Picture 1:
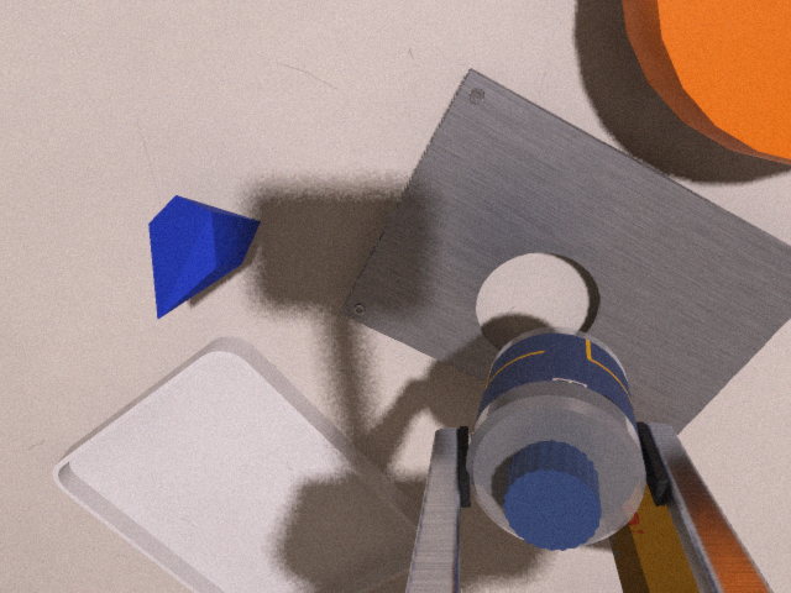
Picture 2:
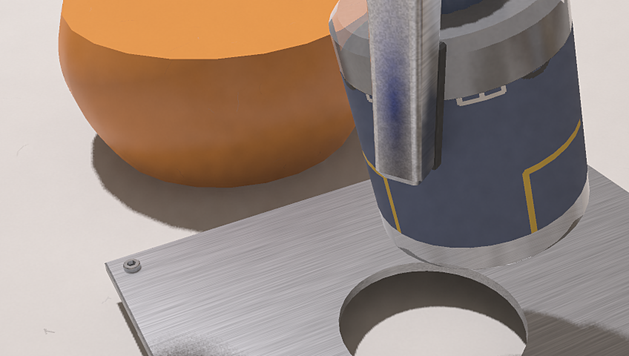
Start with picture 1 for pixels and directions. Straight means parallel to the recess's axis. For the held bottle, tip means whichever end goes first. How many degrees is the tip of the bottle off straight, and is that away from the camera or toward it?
12°, away from the camera

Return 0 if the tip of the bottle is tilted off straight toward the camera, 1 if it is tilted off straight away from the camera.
1

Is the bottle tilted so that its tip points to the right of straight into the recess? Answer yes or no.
yes

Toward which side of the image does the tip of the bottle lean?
Right

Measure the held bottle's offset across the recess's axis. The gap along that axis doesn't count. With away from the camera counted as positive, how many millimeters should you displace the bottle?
-9 mm
